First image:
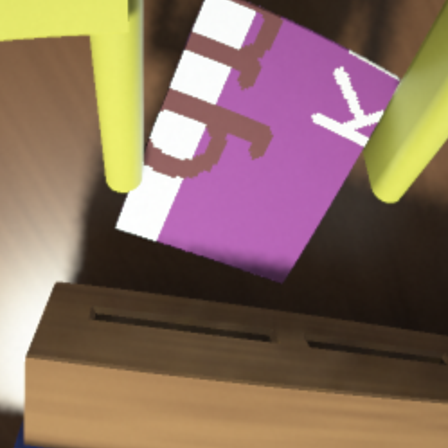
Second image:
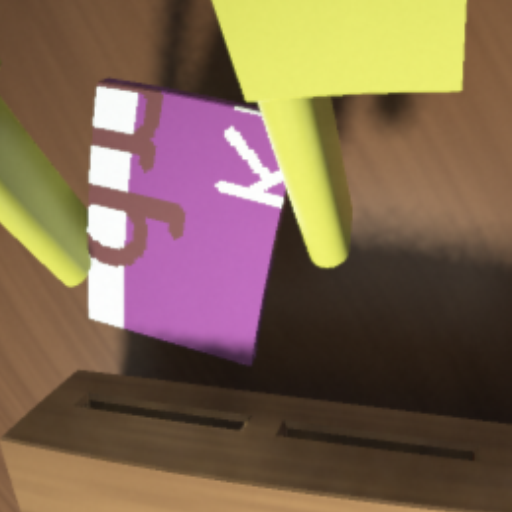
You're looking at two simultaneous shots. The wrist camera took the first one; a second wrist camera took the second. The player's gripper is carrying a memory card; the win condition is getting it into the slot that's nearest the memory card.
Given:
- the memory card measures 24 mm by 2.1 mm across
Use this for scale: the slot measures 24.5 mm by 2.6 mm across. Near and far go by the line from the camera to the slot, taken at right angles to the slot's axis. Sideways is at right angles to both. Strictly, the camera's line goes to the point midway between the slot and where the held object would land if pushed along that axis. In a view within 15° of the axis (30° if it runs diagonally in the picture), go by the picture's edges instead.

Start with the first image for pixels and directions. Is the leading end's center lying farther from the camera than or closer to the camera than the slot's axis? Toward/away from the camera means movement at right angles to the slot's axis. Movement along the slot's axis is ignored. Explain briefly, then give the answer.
The first image: leading end at (202, 252), slot at (185, 324)
The second image: leading end at (169, 337), slot at (158, 410)
Let g be the gap along the axis, d the offset away from the first image's camera, and s the offset to the right in the first image
s ≈ 0.3 mm
In the first image it looks 9.8 mm out along the axis: 0.89 g + 0.46 d = 9.8
In the second image it looks 2.5 mm across the axis (right is positive): 0.61 d + 0.79 s = 2.5
Solving: g = 9.1 mm, d = 3.7 mm
=> farther
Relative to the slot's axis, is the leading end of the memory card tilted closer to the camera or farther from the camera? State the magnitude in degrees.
10 degrees farther
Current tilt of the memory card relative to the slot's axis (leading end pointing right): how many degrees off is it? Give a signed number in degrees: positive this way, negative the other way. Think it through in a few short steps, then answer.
Leading end at (202, 252)
30 mm back along its center line: (303, 45)
If it were straight, that would be at (242, 26)
The difference has a component of 60.4 px right
At about 8.67 px/mm, that's 60.4 / 8.67 = 7.0 mm
Its tail end leans asin(7.0 / 30) = 13° that way, so its leading end points left
=> -13
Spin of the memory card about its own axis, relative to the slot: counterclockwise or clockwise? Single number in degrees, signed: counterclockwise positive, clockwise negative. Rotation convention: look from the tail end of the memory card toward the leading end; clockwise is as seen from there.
1
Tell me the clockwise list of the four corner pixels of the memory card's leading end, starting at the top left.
(117, 220), (279, 275), (281, 284), (115, 228)
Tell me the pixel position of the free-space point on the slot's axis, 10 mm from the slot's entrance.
(199, 255)
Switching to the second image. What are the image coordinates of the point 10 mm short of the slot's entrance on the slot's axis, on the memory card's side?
(151, 341)
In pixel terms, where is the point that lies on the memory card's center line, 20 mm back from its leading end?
(181, 197)
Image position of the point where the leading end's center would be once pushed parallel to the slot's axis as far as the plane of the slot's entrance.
(174, 398)
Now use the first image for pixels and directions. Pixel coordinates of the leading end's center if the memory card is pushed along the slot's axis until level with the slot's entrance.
(190, 312)
